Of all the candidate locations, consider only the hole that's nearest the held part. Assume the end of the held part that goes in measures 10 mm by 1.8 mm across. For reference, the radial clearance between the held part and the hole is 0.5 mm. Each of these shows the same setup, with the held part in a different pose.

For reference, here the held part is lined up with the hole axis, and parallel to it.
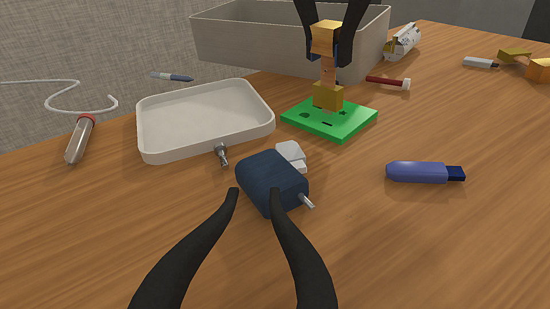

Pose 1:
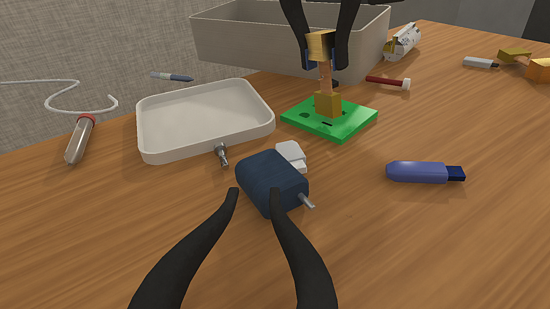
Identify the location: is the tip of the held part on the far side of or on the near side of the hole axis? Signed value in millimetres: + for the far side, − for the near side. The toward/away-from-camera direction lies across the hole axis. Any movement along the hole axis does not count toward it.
-2.3
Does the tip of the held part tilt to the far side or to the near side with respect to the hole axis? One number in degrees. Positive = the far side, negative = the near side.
-10
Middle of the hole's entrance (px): (327, 123)
